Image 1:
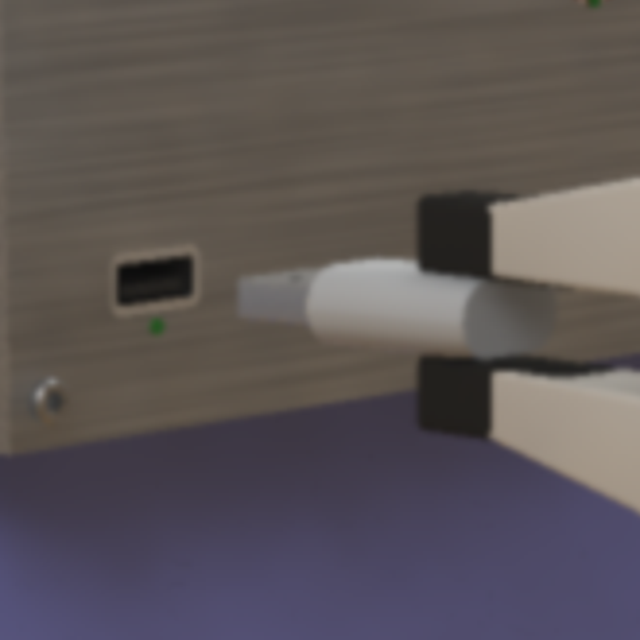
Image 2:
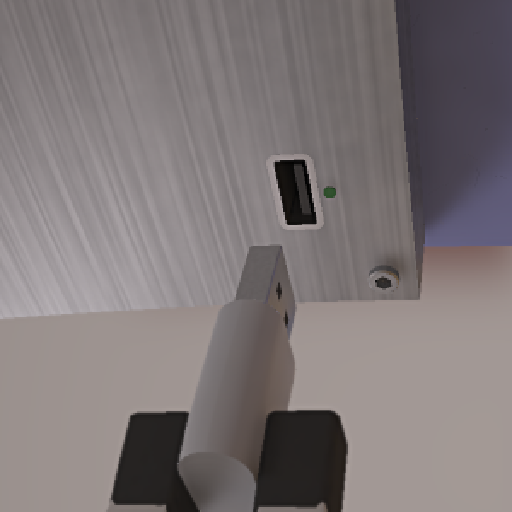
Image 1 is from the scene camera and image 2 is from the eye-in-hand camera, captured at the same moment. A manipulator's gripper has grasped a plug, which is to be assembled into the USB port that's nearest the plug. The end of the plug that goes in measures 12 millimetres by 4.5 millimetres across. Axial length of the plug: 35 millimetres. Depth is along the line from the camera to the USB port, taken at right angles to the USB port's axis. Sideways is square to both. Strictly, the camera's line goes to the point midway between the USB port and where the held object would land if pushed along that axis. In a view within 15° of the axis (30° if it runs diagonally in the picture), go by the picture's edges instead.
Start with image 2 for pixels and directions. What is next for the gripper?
It's lined up and straight, so push it straight in.
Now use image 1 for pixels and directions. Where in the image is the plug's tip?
(274, 293)
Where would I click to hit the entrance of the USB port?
(155, 280)
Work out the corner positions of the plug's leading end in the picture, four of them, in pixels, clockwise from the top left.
(236, 278), (310, 268), (310, 307), (237, 318)
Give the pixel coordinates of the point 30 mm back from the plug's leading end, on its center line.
(475, 312)
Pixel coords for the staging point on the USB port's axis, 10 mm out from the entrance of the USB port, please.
(217, 286)
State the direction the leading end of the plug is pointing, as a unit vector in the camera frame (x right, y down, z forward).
[-0.68, -0.13, 0.72]
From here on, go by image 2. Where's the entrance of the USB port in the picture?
(295, 193)
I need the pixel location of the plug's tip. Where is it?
(274, 277)
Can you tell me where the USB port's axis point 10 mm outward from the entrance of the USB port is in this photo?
(284, 234)
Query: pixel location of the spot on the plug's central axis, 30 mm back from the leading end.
(231, 456)
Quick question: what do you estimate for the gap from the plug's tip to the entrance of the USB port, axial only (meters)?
0.019 m
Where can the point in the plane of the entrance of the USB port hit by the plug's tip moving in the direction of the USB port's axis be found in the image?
(296, 194)
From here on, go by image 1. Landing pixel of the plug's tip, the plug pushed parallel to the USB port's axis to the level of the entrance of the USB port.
(154, 281)
